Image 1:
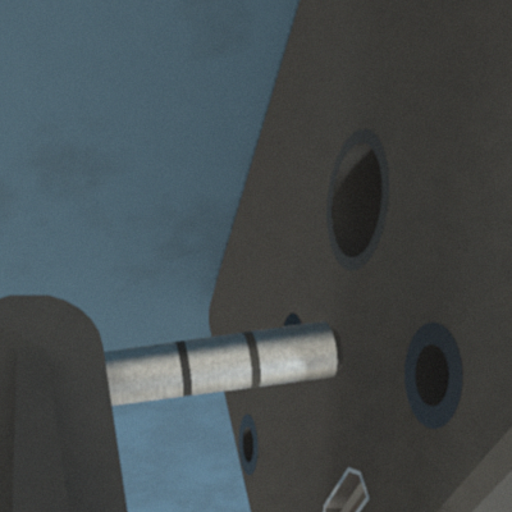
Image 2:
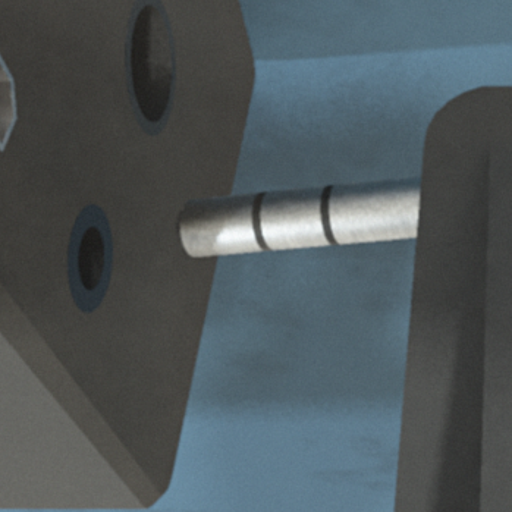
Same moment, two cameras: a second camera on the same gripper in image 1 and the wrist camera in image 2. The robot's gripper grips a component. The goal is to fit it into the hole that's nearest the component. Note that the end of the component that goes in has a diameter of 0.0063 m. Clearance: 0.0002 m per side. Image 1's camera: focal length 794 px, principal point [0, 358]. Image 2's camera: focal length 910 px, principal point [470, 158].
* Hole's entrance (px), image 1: [431, 375]
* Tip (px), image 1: [336, 347]
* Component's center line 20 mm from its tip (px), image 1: [156, 372]
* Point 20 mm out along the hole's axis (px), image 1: [248, 375]
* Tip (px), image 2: [186, 228]
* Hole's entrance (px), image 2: [91, 258]
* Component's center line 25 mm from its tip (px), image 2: [407, 207]
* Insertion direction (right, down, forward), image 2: [-1.00, 0.00, 0.00]
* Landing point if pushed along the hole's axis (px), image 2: [100, 228]
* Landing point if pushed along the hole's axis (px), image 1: [420, 347]

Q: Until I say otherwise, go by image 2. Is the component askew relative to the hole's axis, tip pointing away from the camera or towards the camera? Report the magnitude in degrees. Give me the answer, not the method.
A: Away, 10°

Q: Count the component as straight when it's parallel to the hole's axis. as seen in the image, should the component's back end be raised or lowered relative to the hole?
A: it should be lowered.

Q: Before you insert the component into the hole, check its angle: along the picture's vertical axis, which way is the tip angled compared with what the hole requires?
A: Down

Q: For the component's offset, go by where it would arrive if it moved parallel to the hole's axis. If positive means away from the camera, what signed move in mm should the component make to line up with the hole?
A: -2 mm

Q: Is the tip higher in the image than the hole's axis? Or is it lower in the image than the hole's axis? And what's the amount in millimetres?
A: Higher, 3 mm

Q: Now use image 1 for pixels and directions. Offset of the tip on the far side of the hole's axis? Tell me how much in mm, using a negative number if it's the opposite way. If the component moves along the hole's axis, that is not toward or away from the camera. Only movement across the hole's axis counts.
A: +2

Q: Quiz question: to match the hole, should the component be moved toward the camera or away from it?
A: Toward it
